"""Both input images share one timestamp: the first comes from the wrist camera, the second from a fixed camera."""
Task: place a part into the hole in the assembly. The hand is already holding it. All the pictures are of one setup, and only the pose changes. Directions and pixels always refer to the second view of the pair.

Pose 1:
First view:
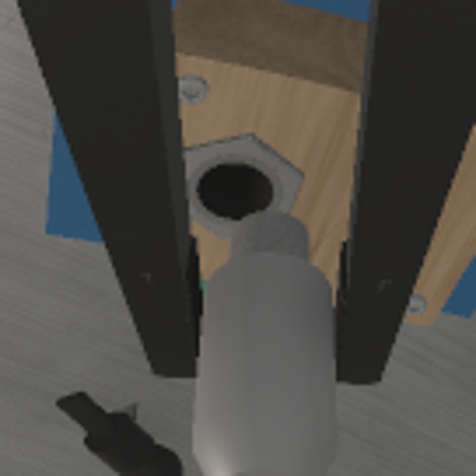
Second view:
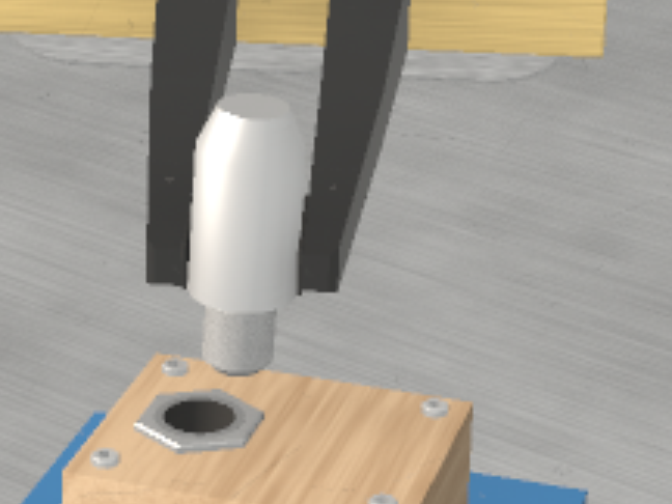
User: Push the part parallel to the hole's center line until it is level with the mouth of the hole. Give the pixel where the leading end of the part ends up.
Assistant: (235, 417)
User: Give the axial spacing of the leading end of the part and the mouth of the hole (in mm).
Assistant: 10 mm

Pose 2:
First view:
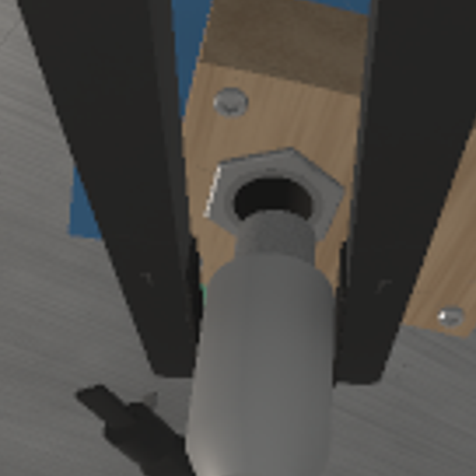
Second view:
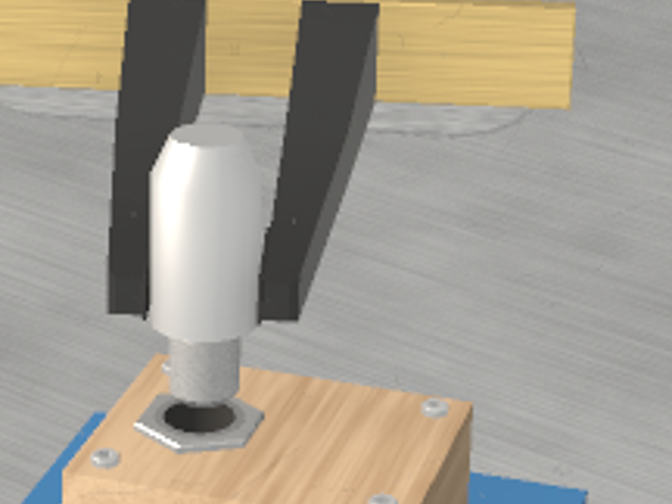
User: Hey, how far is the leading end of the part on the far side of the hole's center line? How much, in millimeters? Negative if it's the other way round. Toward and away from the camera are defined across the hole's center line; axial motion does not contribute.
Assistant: -1
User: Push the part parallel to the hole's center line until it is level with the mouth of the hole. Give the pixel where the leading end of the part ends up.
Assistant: (203, 420)
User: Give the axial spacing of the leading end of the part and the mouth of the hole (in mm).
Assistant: 4 mm

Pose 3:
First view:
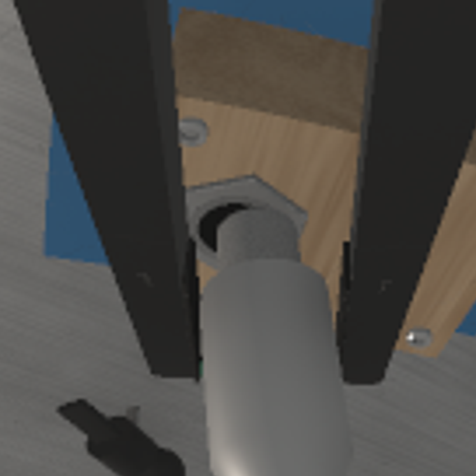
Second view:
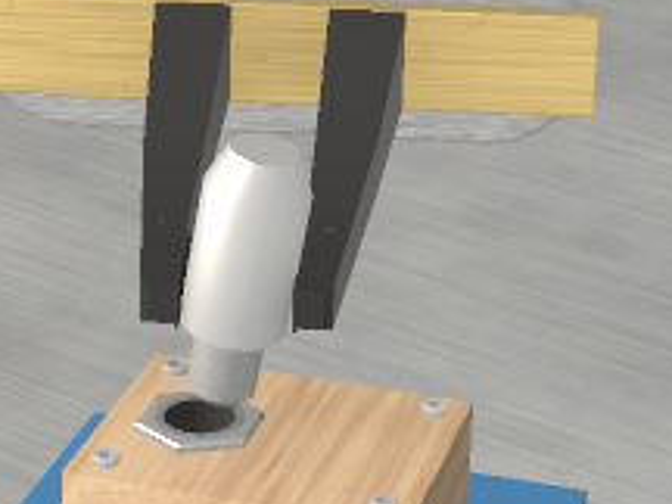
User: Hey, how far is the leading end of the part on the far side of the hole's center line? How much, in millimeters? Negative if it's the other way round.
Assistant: 4
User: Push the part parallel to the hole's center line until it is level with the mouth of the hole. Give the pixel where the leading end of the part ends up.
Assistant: (219, 406)
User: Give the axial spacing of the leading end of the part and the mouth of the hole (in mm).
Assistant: 2 mm

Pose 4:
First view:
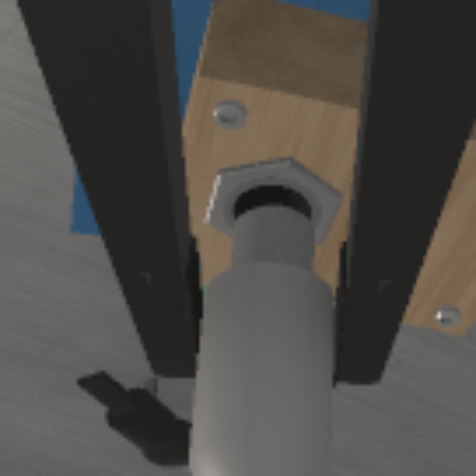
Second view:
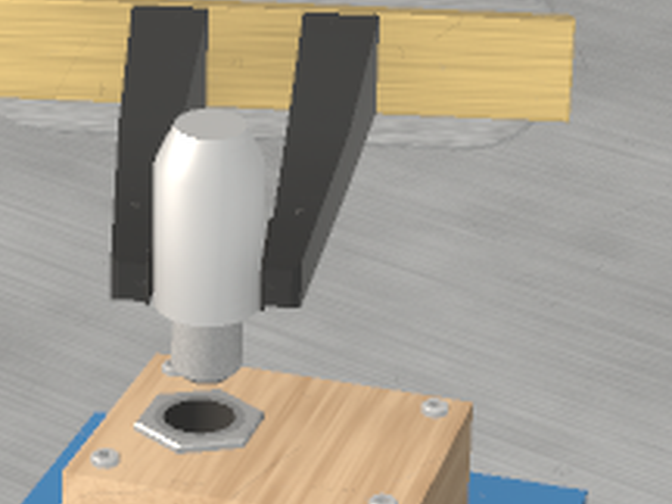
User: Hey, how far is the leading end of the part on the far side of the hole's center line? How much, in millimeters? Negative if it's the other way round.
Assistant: 4
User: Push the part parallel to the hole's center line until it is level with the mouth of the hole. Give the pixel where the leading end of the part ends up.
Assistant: (206, 404)
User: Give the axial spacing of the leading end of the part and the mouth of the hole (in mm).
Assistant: 6 mm
